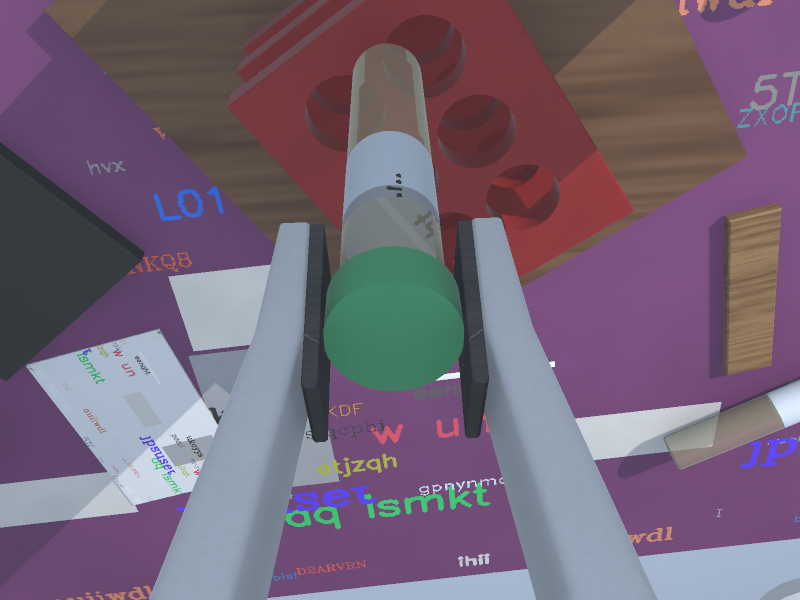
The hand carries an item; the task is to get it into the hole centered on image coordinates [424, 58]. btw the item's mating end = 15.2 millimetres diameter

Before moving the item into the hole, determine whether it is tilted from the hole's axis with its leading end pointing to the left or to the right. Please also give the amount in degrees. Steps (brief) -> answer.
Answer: Leading end at (387, 76)
50 mm back along its center line: (389, 184)
If it were straight, that would be at (401, 182)
The difference has a component of 11.8 px to the left
At about 5.88 px/mm, that's 11.8 / 5.88 = 2.0 mm
Its back end leans asin(2.0 / 50) = 2° that way, so its leading end points to the right
So: 2° right

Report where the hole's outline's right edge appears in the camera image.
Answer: (465, 49)

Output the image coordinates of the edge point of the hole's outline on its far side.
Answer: (431, 97)

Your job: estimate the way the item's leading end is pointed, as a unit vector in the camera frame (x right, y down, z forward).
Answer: [-0.02, -0.61, 0.79]

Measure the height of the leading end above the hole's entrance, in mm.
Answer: 6.5

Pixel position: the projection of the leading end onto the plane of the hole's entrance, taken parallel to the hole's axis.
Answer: (385, 65)
